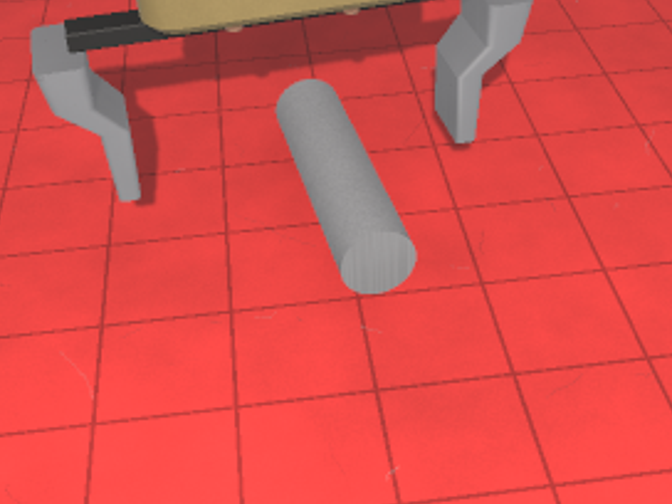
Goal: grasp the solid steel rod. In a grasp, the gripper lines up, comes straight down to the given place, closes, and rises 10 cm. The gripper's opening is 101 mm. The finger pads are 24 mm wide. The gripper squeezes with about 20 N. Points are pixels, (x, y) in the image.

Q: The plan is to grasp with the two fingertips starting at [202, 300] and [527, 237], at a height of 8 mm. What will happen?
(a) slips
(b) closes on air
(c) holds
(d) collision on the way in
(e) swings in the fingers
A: c
